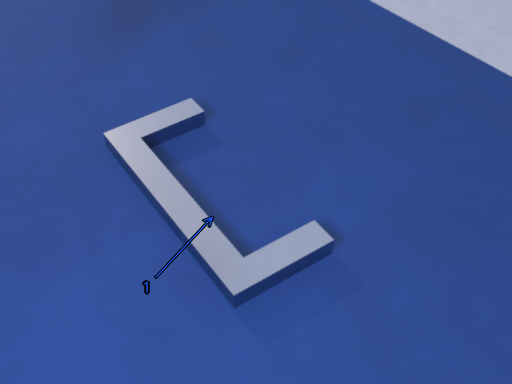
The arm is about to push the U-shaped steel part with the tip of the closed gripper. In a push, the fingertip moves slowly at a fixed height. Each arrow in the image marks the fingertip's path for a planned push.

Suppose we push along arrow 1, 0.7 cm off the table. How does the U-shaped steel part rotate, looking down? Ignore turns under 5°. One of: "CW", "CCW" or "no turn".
CCW
